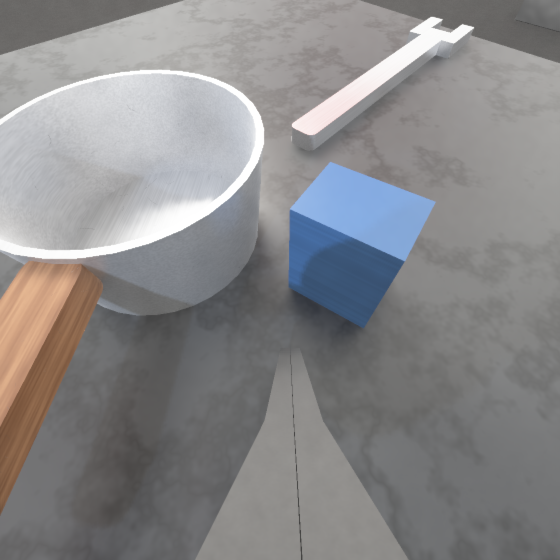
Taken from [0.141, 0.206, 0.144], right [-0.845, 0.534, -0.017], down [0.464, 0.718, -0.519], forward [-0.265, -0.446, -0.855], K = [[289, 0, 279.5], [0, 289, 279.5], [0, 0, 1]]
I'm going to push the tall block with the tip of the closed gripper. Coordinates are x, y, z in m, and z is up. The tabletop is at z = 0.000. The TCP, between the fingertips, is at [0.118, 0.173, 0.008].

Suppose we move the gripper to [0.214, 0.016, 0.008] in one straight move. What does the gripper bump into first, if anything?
The pan

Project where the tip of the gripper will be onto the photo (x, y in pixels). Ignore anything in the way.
[24, 229]

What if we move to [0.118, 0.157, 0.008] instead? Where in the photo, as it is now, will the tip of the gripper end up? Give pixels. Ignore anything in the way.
[272, 330]
